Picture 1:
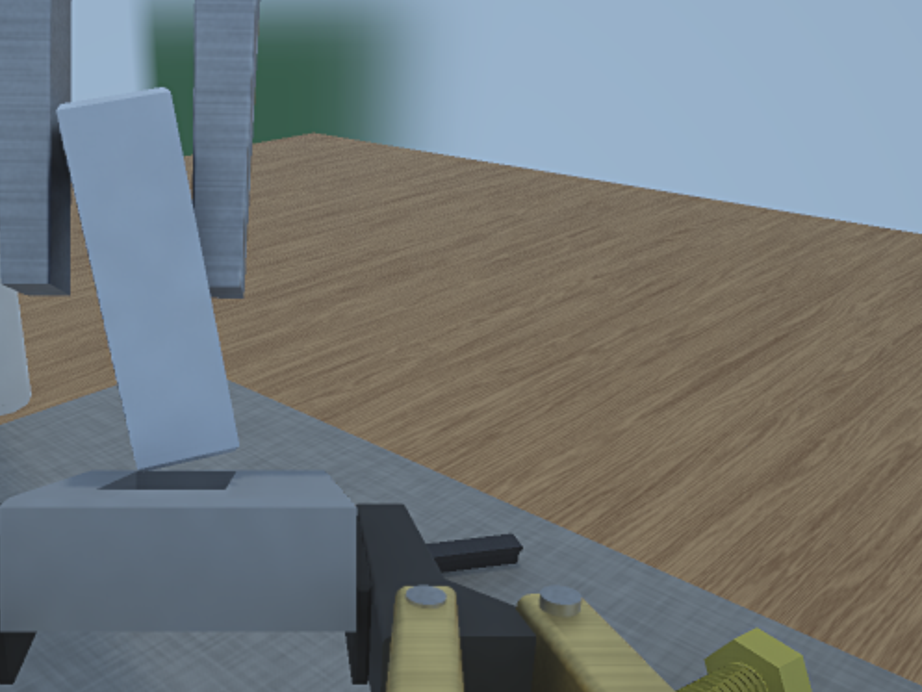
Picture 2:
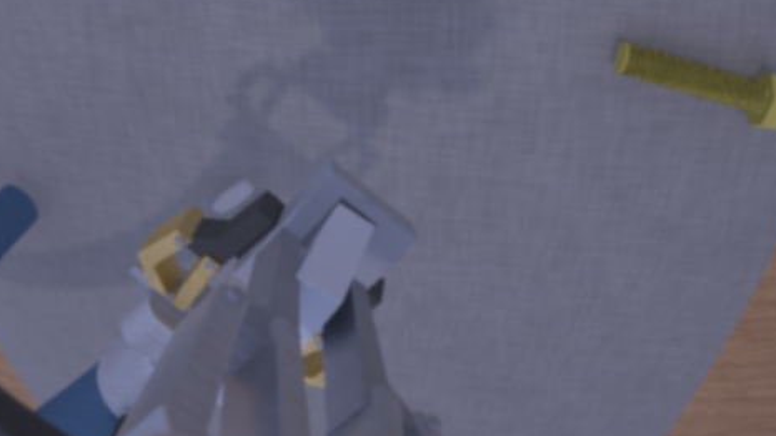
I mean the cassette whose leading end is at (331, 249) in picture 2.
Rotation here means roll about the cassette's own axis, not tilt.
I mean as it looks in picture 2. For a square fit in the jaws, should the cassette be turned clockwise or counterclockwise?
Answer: Clockwise

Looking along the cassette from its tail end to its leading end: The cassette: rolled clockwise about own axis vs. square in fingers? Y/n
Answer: No
